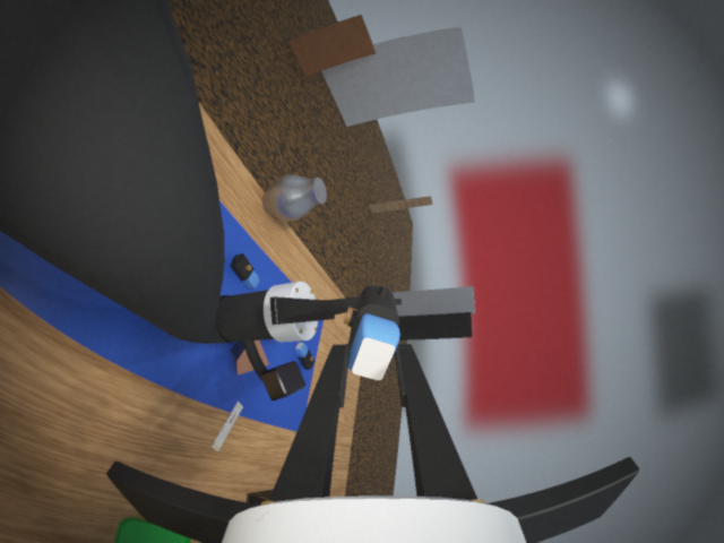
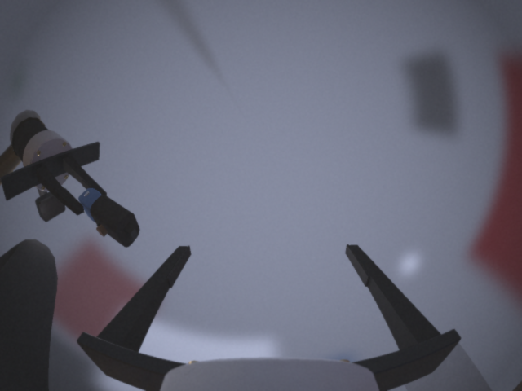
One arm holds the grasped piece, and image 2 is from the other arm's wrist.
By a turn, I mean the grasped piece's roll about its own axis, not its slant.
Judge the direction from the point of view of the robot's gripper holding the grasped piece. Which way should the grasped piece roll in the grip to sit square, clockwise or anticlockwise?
Anticlockwise
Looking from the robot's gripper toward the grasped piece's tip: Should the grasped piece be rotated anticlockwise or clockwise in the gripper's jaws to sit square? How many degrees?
Anticlockwise, 19°
